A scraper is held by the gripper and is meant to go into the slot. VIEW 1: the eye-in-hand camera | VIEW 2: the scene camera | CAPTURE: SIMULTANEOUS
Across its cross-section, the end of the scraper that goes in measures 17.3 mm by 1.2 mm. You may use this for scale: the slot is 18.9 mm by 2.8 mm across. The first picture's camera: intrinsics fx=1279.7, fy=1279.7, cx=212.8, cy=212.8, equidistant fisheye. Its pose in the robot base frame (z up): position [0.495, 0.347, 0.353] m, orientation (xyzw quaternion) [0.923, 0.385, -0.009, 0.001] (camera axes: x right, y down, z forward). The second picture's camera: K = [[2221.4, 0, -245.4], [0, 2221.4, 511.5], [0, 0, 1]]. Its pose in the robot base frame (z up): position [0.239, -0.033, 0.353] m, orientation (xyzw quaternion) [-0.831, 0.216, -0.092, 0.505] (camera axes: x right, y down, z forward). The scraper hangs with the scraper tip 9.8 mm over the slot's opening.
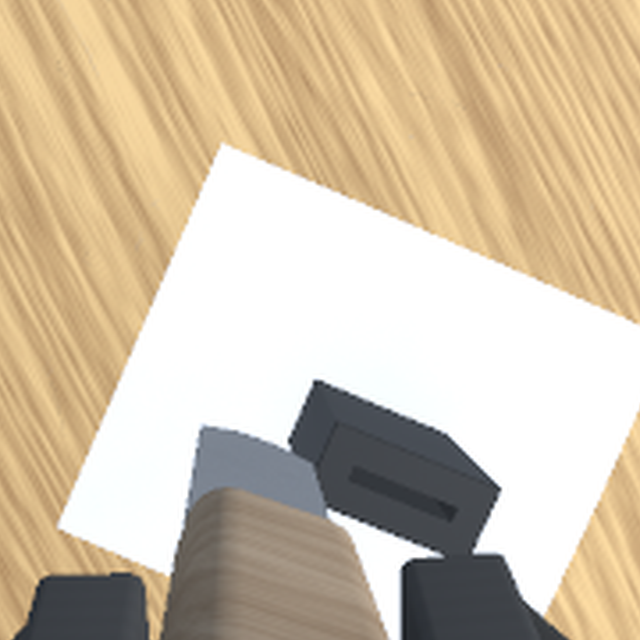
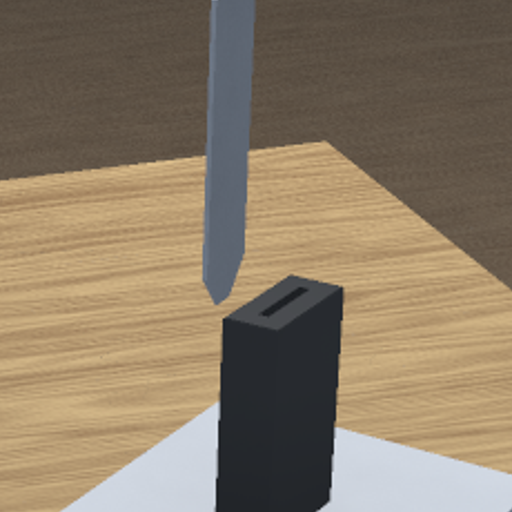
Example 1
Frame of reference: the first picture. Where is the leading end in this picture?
[255, 438]
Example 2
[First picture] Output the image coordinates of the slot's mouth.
[403, 494]
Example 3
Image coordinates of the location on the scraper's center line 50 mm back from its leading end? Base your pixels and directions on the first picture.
[261, 512]
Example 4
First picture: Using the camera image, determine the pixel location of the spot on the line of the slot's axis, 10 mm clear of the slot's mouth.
[411, 508]
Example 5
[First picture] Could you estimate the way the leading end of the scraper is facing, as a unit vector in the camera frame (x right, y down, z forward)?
[0.02, 0.01, 1.00]
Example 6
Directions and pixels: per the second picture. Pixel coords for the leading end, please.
[222, 300]
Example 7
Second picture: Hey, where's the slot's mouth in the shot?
[284, 301]
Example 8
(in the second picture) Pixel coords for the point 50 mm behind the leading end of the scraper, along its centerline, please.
[230, 77]
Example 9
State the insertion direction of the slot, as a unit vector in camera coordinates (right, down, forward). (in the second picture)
[0.06, 0.88, 0.47]
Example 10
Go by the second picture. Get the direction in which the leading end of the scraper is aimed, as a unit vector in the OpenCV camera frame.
[0.06, 0.88, 0.47]
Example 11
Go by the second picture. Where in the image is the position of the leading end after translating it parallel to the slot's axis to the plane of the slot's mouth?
[220, 341]
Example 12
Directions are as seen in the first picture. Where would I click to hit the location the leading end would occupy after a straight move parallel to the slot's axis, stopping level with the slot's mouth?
[254, 428]
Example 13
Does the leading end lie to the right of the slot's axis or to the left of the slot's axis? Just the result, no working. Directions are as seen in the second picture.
Left
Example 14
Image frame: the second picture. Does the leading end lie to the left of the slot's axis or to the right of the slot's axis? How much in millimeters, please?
Left, 13.5 mm
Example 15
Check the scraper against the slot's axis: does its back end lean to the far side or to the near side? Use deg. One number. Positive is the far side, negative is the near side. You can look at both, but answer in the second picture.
0
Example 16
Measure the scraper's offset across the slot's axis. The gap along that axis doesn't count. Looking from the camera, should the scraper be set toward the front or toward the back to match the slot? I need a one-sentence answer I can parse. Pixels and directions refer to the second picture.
It should be set toward the back.
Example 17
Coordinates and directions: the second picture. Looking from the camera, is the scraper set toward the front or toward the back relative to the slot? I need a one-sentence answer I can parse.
It is set toward the front.
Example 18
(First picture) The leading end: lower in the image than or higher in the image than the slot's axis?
Higher
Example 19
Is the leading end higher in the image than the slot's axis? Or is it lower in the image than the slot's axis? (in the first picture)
Higher
